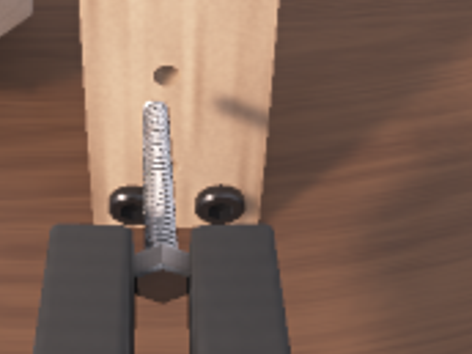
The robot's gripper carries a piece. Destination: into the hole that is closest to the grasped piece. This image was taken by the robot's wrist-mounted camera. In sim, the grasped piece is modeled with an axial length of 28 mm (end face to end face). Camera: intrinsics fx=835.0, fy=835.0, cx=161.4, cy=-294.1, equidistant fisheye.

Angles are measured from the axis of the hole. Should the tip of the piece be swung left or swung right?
It should be swung right.
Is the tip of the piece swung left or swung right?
It's swung left.
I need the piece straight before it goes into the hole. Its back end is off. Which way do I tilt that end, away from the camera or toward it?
Away from the camera.
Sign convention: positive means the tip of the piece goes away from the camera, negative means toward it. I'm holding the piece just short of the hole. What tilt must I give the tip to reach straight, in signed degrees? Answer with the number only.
-5.9
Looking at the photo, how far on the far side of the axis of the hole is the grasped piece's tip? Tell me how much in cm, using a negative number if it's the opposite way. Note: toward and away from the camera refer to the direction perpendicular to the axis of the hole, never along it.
-0.11
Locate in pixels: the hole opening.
[167, 76]
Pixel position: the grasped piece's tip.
[155, 109]
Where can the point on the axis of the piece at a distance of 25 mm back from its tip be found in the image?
[161, 266]
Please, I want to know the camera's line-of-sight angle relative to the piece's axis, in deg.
35.0 degrees
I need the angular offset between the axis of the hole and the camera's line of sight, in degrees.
38.6 degrees
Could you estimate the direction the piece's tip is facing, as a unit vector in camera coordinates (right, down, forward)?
[-0.03, -0.13, 0.99]
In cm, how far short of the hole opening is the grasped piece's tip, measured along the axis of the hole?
0.76 cm
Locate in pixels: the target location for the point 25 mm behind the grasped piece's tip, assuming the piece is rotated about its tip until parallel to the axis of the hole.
[154, 284]
